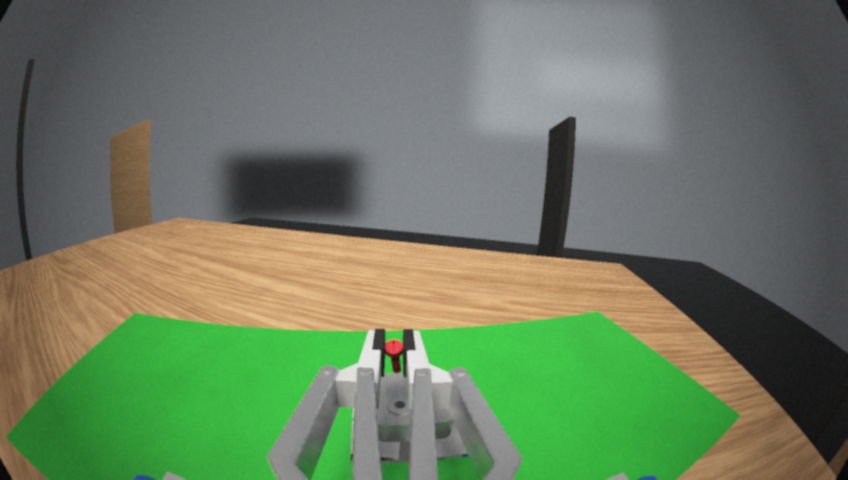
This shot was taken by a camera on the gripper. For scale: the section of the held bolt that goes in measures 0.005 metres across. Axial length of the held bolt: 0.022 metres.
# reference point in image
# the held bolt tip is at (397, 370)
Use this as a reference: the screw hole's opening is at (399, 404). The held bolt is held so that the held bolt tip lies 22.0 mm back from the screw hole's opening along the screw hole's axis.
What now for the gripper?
Tilt the held bolt's back end 5° right and 17° to the far side, pivoting on its tip. Shift the held bolt 2 mm right and 6 mm to the near side. Then push it straight in.
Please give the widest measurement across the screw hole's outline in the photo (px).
11 px
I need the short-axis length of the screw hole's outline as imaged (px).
8 px
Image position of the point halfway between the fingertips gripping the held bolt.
(393, 342)
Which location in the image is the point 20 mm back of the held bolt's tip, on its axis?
(393, 348)
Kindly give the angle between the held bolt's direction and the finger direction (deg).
68°
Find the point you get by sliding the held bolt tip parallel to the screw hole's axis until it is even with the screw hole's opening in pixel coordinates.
(396, 397)
